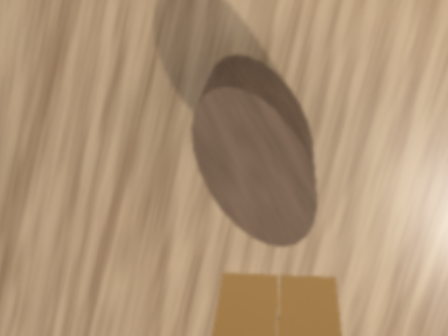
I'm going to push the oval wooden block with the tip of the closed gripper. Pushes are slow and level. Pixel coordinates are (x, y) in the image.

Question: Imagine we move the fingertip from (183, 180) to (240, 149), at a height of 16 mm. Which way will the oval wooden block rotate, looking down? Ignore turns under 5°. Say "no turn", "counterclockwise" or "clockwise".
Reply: no turn
